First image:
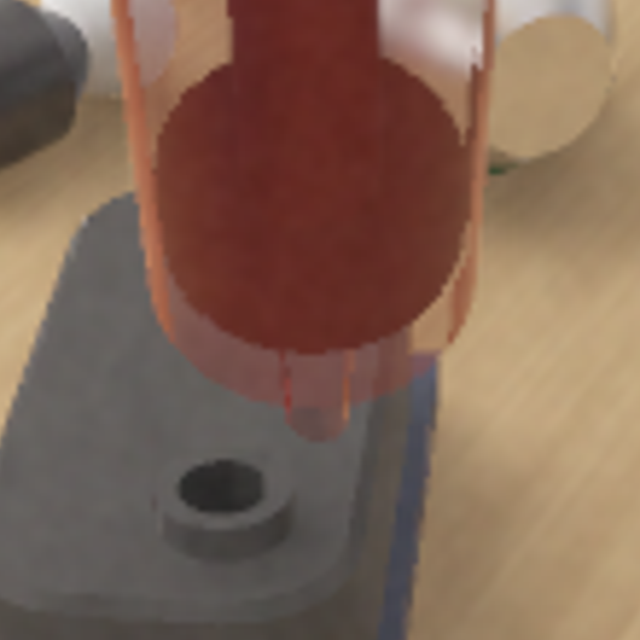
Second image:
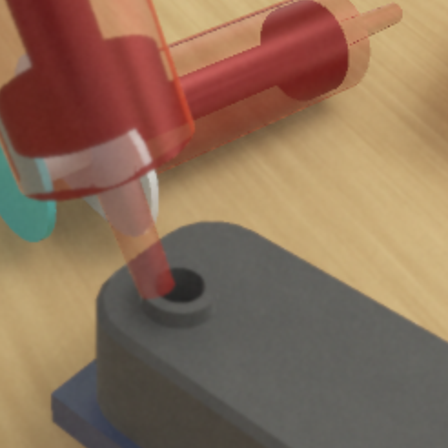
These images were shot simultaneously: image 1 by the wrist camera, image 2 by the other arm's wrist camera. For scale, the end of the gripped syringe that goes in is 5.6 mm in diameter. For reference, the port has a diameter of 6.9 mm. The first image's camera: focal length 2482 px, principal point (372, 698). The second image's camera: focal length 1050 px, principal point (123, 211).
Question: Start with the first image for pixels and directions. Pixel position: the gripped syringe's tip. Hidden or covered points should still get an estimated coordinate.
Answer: (317, 415)

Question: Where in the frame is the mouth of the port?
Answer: (223, 487)

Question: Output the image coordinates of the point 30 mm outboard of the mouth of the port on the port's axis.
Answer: (203, 126)

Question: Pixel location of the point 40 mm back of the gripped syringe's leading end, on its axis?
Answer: (306, 69)

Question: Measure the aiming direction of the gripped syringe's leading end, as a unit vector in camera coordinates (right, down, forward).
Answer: [0.00, 0.41, 0.91]

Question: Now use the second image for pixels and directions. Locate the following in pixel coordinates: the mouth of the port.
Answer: (179, 285)

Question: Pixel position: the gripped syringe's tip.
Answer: (156, 288)

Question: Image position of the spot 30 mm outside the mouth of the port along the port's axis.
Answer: (191, 99)

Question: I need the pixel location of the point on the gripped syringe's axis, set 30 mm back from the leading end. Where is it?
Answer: (75, 73)

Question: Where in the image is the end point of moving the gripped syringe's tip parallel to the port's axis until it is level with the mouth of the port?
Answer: (155, 319)

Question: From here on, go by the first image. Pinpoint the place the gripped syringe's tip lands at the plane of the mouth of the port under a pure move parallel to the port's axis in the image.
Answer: (319, 477)

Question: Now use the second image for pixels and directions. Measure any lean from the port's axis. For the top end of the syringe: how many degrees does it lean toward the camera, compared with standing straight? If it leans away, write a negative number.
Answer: -14°

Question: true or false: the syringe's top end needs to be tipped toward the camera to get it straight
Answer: true

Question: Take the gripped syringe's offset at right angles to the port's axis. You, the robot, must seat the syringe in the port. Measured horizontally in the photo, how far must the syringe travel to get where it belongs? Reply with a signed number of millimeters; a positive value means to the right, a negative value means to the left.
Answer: +2.9 mm

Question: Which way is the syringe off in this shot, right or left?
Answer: It's off to the left.

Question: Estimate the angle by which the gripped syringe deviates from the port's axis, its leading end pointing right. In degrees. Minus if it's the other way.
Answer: 21

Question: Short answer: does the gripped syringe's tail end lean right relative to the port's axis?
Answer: No

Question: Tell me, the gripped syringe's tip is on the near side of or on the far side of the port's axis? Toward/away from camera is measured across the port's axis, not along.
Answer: Near side

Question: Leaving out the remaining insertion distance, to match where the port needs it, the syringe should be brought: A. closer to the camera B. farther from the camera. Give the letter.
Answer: B

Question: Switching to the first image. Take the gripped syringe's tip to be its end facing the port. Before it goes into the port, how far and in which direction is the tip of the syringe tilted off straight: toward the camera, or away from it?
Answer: 25° away from the camera

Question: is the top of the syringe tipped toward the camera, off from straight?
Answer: yes
